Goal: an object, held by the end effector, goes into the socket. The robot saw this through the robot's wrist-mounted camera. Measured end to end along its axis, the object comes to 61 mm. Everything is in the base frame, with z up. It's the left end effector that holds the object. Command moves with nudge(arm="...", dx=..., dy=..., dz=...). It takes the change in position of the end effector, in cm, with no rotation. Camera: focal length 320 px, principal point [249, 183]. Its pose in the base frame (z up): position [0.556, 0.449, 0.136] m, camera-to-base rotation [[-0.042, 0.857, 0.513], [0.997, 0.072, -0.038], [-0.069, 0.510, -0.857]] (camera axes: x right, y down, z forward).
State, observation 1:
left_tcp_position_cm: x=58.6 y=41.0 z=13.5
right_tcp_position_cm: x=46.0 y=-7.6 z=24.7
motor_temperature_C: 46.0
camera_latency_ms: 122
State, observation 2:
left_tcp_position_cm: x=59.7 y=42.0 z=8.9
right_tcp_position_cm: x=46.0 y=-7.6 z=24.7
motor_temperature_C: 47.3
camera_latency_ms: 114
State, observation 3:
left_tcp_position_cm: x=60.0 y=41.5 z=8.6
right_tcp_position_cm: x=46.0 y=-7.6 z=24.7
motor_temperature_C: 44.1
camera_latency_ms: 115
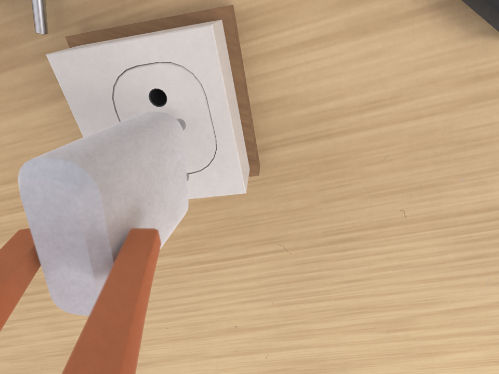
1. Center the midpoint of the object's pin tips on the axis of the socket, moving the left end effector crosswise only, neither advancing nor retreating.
nudge(arm="left", dx=-0.8, dy=-0.6, dz=0.0)
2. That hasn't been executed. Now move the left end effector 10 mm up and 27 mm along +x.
nudge(arm="left", dx=2.7, dy=0.0, dz=1.0)
